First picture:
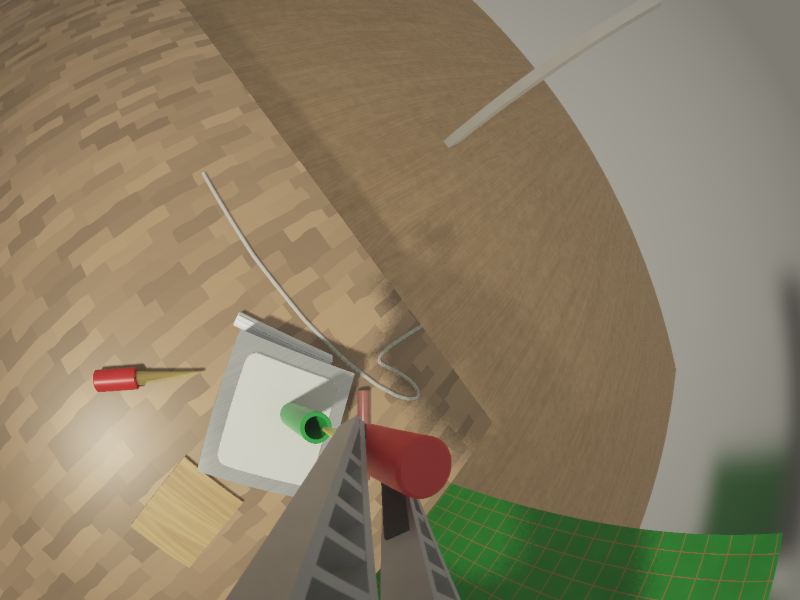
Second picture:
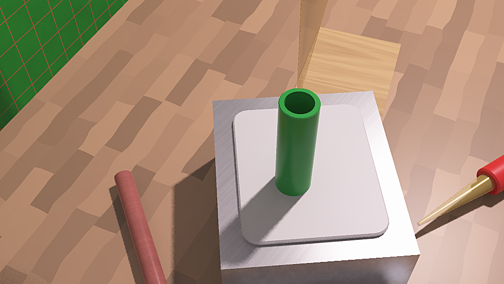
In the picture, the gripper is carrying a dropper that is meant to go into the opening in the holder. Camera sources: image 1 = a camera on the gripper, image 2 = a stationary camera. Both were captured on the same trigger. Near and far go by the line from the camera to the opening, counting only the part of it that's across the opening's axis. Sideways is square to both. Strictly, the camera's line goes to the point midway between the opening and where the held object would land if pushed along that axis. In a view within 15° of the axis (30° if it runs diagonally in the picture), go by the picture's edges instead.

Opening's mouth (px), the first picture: (316, 427)
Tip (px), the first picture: (324, 429)
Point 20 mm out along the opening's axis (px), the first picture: (328, 434)
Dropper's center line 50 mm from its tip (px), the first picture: (362, 445)
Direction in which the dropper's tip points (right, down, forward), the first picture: [-0.49, 0.24, 0.84]
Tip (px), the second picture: (299, 87)
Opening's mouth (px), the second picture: (299, 102)
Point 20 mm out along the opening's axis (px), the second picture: (302, 68)
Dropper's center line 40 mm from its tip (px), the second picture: (312, 9)
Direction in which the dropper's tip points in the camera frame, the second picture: [-0.05, 0.61, 0.79]
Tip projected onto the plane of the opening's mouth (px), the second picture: (298, 105)
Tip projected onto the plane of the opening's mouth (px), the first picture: (318, 425)
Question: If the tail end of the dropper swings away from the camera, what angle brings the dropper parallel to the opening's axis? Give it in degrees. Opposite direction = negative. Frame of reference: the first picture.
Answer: 3
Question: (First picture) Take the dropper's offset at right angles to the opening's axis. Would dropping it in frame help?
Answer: Yes
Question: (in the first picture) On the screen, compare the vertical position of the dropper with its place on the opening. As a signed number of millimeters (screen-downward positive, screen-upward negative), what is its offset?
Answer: -1.5 mm
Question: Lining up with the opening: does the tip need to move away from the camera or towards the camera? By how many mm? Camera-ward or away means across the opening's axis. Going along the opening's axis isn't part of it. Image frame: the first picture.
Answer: Towards, 0.5 mm
